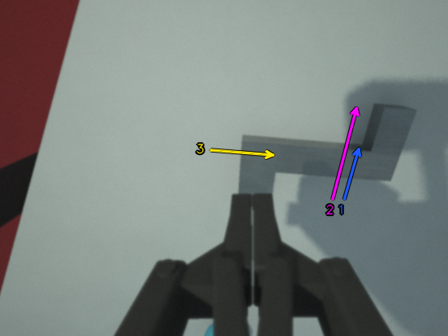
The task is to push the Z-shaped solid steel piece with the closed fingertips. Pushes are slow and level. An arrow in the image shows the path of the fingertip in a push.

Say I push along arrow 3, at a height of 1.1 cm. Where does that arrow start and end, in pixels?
From (211, 150) to (272, 155)

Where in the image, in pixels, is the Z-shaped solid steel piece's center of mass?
(316, 158)

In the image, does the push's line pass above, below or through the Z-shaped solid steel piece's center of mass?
Through it

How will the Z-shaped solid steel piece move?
It slides along with almost no turn.
